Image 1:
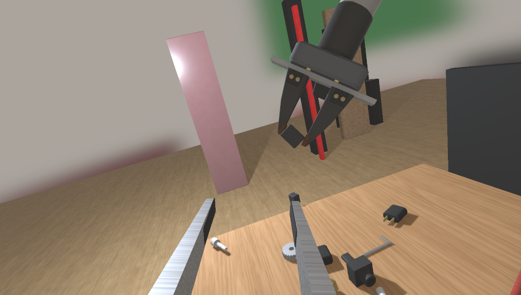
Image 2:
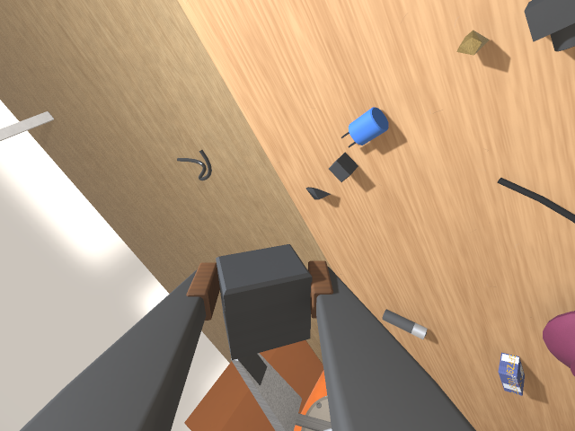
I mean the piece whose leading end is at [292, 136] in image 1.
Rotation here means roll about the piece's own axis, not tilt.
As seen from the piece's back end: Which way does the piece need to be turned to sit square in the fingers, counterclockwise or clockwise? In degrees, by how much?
17.5° clockwise

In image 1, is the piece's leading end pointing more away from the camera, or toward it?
toward

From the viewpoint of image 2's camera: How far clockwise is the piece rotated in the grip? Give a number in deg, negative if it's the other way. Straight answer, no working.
-17.5

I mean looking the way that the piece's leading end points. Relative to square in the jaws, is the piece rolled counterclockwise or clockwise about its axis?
counterclockwise
